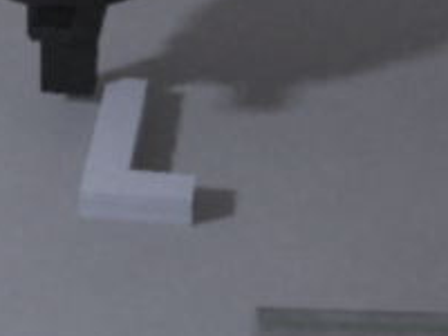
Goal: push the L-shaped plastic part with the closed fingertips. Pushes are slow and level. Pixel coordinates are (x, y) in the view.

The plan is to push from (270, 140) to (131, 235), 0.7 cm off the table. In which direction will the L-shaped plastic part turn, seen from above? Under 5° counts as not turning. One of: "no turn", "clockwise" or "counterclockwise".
clockwise
